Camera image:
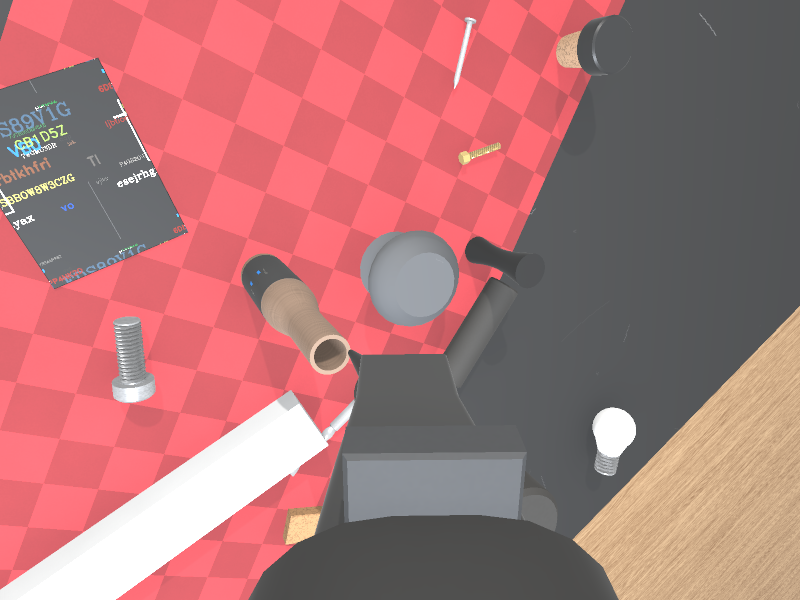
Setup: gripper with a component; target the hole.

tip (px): [350, 352]
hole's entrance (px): [330, 354]
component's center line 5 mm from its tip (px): [355, 357]
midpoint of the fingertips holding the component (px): [403, 407]
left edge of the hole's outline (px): [314, 357]
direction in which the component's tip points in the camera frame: [-0.42, -0.29, 0.86]
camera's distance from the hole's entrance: 19.5 cm
